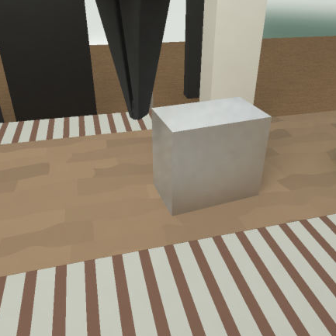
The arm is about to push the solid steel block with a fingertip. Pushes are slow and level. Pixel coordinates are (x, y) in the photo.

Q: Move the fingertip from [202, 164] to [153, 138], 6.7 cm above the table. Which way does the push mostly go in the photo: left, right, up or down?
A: left

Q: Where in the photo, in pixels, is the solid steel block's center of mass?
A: [207, 153]

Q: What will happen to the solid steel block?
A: It slides, and turns clockwise by about 45° (seen from above).
